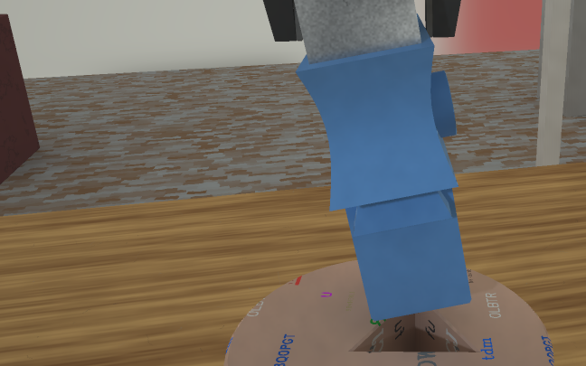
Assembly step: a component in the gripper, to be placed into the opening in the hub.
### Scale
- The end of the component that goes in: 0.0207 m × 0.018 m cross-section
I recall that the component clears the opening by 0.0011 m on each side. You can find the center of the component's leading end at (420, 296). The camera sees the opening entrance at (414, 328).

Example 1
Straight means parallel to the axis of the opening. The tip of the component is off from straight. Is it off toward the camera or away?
away
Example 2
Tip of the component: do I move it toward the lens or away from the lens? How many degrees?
Toward the lens, 2°
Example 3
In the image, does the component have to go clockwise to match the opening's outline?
Yes.
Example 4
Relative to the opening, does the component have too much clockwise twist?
No.
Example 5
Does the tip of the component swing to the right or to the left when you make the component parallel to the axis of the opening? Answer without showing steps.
Left
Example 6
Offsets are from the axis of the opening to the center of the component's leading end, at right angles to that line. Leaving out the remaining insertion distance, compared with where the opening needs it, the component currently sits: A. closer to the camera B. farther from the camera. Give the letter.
B
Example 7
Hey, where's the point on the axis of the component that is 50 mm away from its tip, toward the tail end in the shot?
(374, 70)
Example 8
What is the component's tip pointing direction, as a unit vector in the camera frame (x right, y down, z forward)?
[0.18, 0.94, 0.30]
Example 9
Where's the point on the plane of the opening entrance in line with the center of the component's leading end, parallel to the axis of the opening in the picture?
(420, 318)
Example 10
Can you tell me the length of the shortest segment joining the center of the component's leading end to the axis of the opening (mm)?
4 mm
